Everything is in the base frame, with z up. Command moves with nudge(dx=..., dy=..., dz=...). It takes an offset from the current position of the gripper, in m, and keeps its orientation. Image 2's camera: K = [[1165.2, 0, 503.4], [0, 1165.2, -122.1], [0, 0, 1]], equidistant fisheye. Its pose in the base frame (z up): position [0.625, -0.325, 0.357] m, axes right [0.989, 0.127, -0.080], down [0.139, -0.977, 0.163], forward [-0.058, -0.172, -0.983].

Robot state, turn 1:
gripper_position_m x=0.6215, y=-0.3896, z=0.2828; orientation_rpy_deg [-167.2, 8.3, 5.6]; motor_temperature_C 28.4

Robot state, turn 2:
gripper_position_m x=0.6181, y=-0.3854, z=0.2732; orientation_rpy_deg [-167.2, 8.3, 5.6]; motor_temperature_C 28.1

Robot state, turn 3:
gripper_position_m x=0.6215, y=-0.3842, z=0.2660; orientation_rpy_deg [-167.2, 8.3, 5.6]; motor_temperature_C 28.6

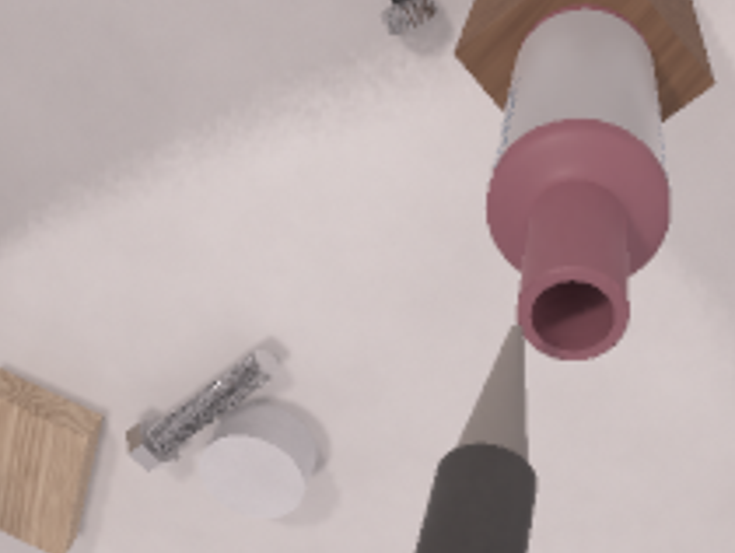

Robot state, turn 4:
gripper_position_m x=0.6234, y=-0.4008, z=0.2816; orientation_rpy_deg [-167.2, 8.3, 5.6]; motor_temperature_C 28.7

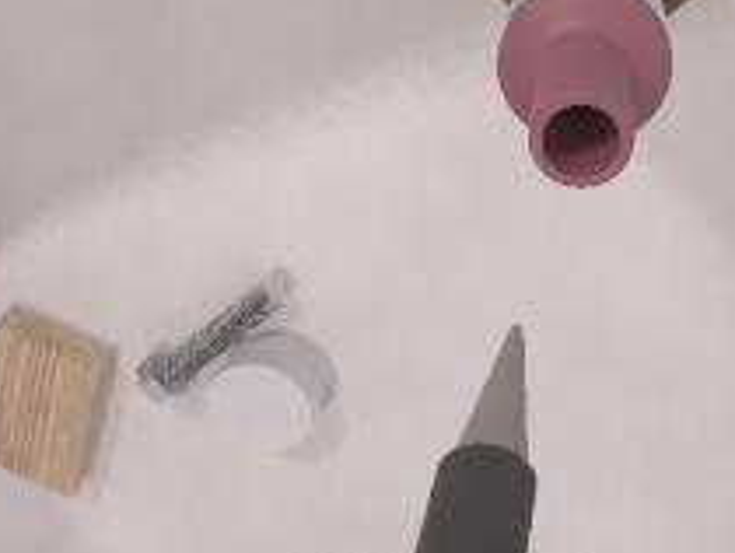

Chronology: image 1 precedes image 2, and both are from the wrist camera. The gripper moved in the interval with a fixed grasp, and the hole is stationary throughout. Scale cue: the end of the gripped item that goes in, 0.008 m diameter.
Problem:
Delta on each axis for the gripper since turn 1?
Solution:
x=0.0019, y=-0.0112, z=-0.0012

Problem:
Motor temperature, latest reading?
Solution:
28.7 C
